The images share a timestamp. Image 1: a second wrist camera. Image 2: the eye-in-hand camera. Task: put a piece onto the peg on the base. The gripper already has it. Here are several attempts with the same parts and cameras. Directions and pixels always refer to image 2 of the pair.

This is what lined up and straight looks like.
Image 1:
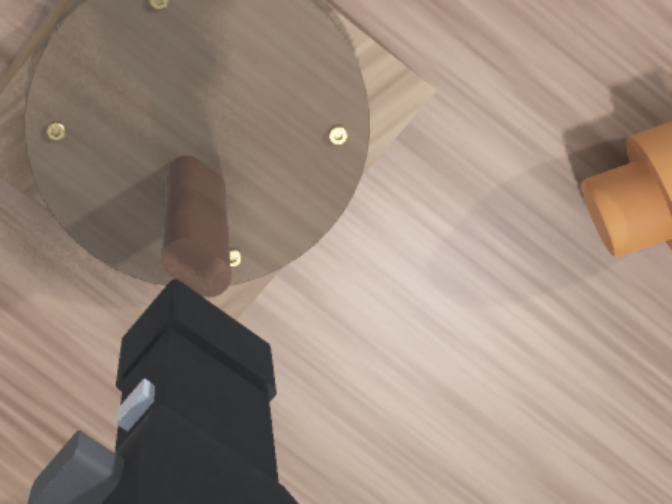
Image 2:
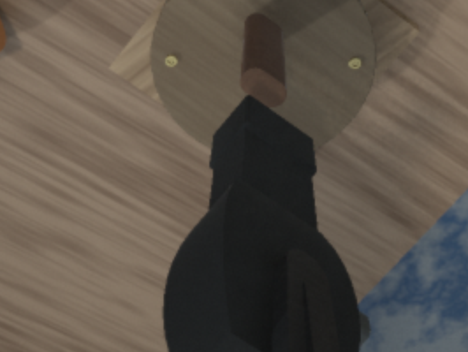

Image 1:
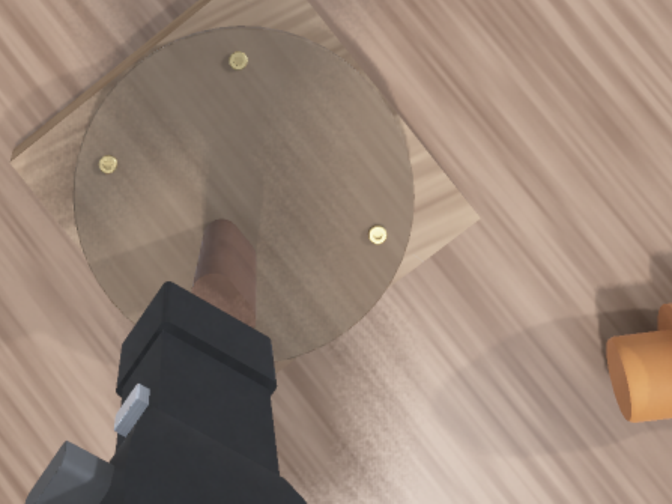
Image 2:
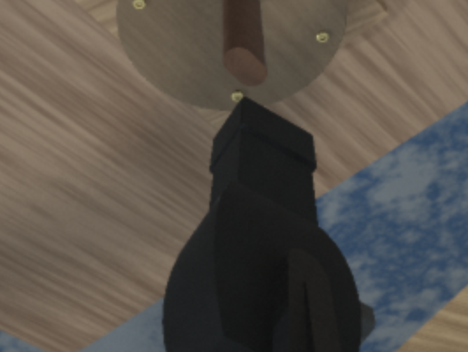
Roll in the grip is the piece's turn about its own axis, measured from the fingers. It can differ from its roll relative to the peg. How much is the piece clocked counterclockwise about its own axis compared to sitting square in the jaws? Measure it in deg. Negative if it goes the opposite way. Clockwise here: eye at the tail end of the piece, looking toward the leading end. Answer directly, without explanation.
+6
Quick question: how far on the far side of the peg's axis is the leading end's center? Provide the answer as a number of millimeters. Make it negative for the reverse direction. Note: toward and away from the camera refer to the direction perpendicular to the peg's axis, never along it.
+3
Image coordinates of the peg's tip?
(245, 67)

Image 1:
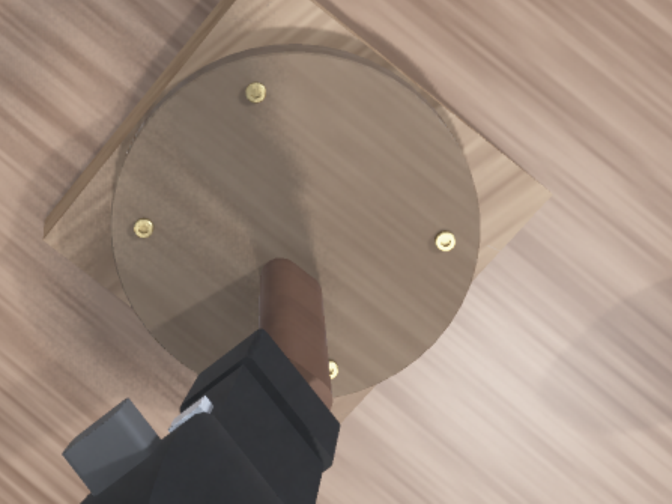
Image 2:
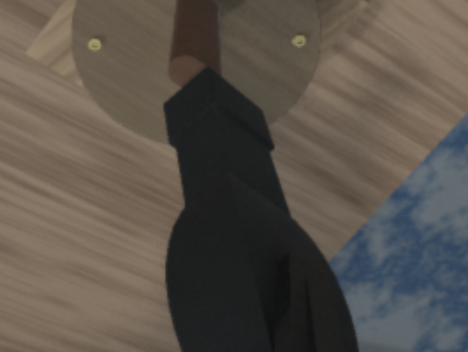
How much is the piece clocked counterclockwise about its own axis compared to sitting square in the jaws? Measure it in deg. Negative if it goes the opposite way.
-11
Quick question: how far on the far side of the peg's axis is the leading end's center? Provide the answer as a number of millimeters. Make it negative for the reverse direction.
+3
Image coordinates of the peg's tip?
(194, 77)

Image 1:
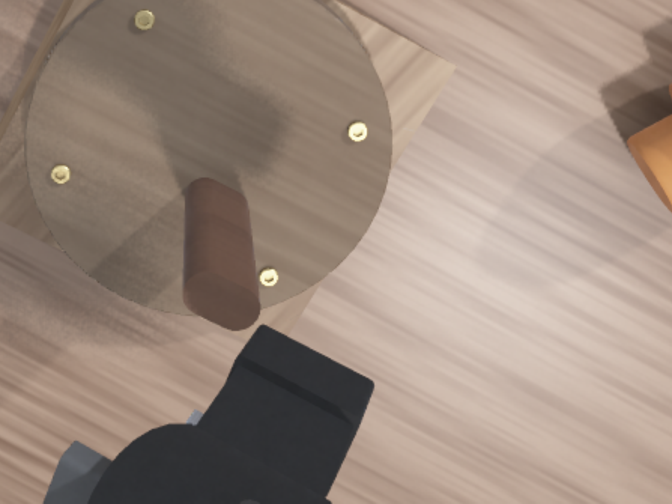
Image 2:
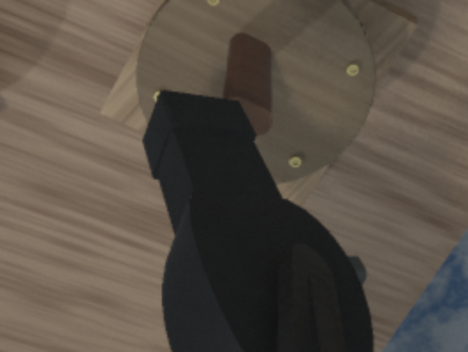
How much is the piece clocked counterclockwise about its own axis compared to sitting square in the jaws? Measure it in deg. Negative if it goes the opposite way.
+17
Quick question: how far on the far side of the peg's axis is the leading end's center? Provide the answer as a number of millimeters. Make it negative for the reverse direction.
-6
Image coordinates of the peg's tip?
(246, 116)

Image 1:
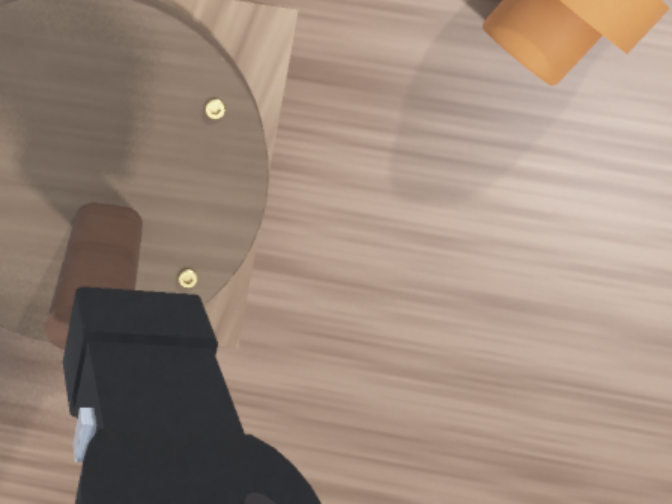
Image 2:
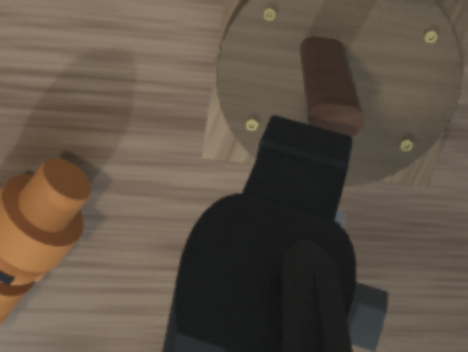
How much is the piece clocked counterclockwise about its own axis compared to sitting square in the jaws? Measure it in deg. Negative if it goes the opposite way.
+26
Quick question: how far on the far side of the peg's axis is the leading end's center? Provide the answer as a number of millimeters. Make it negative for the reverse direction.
+3
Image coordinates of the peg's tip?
(336, 120)

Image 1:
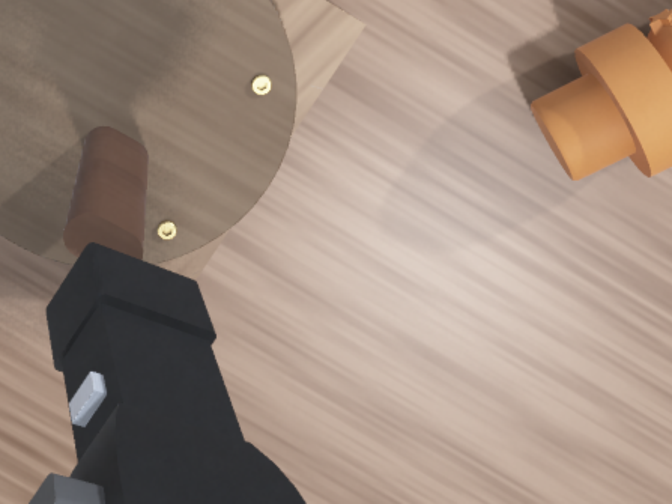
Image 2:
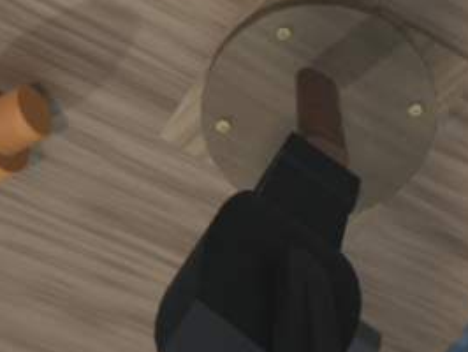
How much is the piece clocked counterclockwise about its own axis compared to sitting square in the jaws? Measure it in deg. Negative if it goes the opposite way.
+7
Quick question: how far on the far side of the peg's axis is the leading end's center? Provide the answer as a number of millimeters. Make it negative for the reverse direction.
-3
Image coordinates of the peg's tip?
(323, 156)
